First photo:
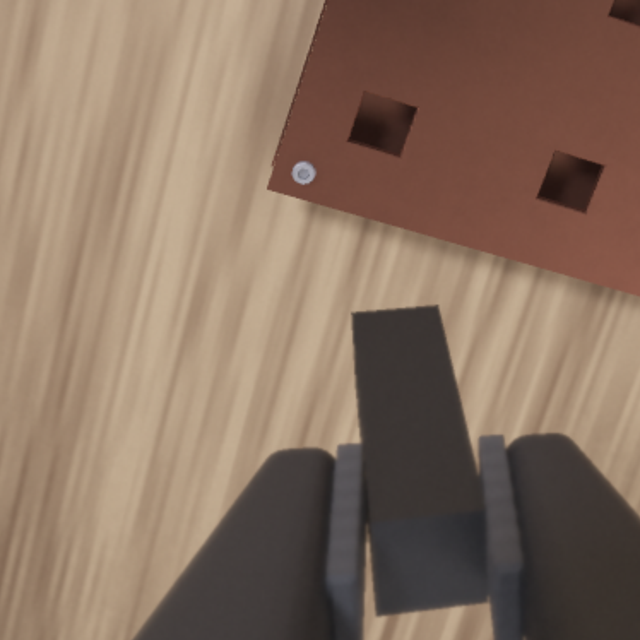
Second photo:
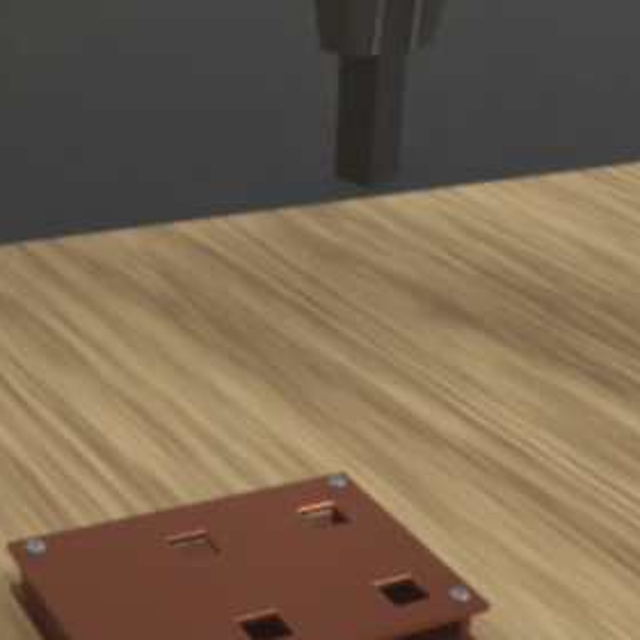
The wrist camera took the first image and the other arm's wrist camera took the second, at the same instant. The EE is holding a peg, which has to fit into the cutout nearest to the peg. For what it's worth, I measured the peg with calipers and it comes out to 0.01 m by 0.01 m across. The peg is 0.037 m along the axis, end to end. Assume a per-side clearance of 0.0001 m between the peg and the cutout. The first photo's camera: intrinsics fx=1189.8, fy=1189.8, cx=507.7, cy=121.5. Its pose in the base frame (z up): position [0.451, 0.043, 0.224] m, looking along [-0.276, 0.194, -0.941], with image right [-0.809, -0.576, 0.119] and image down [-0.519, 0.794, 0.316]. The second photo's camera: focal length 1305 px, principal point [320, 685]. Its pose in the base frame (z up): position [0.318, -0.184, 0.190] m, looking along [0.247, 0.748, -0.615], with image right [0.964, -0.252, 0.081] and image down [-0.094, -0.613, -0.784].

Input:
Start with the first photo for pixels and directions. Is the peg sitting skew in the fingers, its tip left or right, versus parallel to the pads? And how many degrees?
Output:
4° left
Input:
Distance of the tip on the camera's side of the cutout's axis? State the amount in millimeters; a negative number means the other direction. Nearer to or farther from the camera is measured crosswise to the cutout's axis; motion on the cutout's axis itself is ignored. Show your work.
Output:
The first photo: tip at [396, 346], cutout at [382, 125]
The second photo: tip at [366, 177], cutout at [325, 515]
Let g be the gap along the axis, d the offset away from the first photo's camera, and s the offset to the right in the first photo
s ≈ 0.0 mm
In the first photo it looks 25.7 mm out along the axis: 0.32 g + 0.95 d = 25.7
In the second photo it looks 74.3 mm out along the axis: 0.86 g + 0.29 d - 0.41 s = 74.3
Solving: g = 87.2 mm, d = -2.3 mm
Final answer: 2.3
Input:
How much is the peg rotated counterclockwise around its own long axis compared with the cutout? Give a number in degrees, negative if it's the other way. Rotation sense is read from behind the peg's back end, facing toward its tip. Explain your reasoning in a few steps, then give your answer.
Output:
Across its tip, its midline runs from [353, 350] to [439, 342]
Matched to the cutout, that would run from [355, 337] to [437, 356]
So it's rolled about 21° counterclockwise
Final answer: 21
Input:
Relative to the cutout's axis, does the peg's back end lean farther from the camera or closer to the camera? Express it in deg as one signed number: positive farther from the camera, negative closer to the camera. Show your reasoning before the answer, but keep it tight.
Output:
If it were straight, the peg would be seen about 29° from end-on
It's seen about 31° from end-on
Its back end leans 31 - 29 = 2° farther from the camera, so its tip points closer to the camera
Final answer: 2
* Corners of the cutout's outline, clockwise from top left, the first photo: [365, 91], [417, 108], [400, 157], [347, 142]
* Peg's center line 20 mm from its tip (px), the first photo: [412, 448]
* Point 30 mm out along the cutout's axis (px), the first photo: [386, 184]
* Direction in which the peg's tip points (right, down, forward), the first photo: [-0.17, -0.33, 0.93]
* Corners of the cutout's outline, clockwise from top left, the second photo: [299, 509], [332, 502], [352, 521], [318, 528]
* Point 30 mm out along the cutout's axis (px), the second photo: [335, 410]
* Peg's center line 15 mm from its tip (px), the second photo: [370, 105]
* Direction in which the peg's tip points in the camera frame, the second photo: [-0.03, 0.77, 0.64]
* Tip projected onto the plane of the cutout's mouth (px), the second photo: [332, 518]
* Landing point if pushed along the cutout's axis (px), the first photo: [382, 113]
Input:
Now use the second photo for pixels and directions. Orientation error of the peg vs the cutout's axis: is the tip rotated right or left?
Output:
Right
